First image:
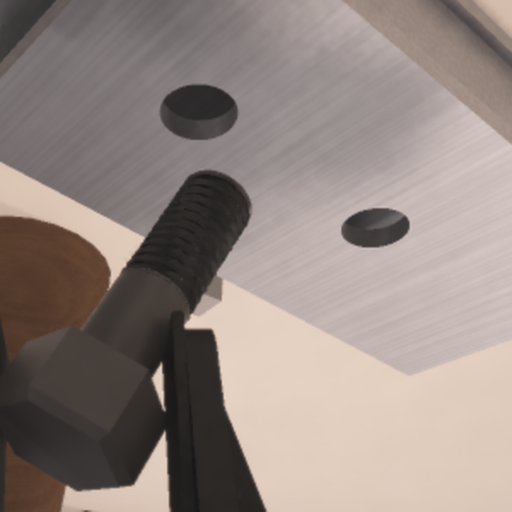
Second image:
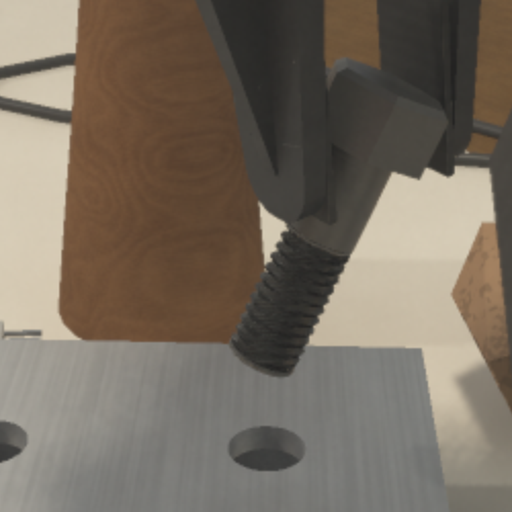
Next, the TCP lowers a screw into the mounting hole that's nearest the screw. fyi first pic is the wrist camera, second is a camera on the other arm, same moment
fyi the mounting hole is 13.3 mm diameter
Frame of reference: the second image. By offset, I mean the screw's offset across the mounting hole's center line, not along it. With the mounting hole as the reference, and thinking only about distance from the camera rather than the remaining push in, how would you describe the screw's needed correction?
Further from the camera
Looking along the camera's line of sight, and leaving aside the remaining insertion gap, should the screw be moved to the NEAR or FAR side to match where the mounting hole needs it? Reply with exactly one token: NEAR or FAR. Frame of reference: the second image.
FAR
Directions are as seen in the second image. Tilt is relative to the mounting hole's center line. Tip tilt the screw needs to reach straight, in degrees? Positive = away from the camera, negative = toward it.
+8°
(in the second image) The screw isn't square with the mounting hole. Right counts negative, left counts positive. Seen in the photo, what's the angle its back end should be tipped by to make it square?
23°
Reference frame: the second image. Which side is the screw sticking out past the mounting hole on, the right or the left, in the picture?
left
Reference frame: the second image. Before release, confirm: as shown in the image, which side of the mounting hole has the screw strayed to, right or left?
Left
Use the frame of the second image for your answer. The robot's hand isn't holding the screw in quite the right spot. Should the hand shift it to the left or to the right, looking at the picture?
It should shift it to the right.
